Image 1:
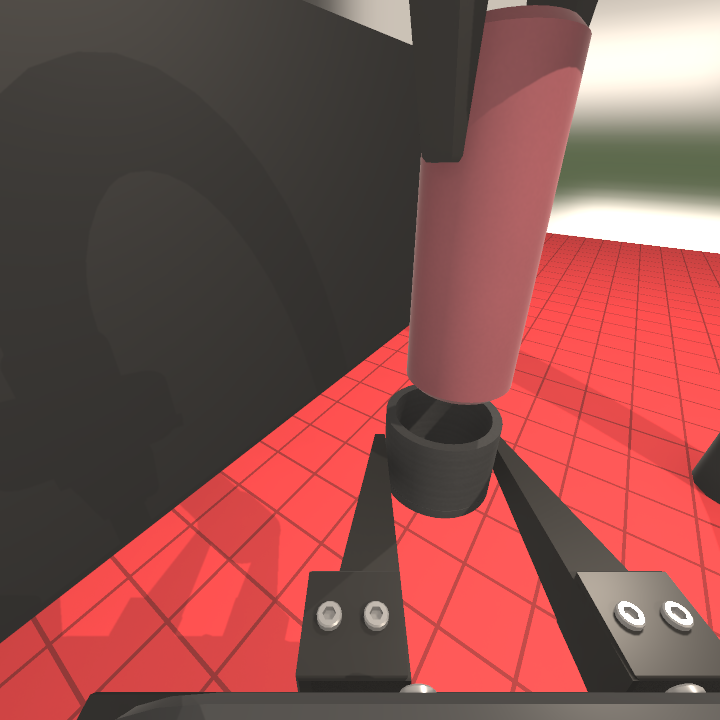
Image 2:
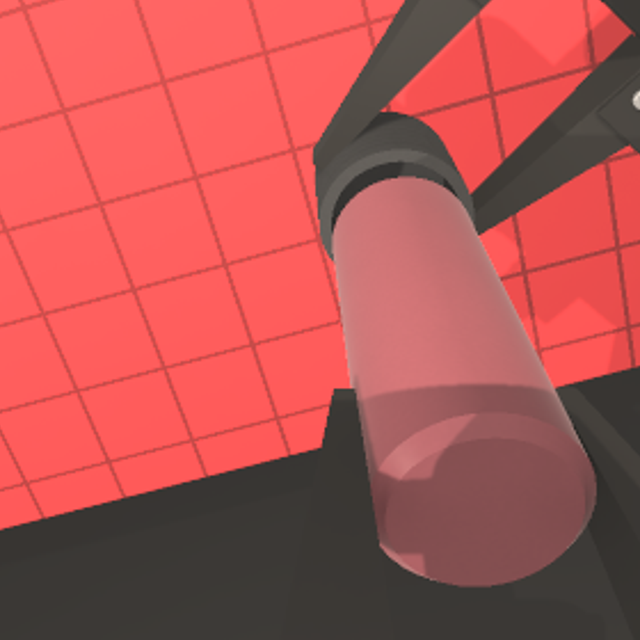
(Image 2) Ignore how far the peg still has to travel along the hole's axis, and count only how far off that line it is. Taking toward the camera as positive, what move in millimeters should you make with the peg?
-2.6 mm
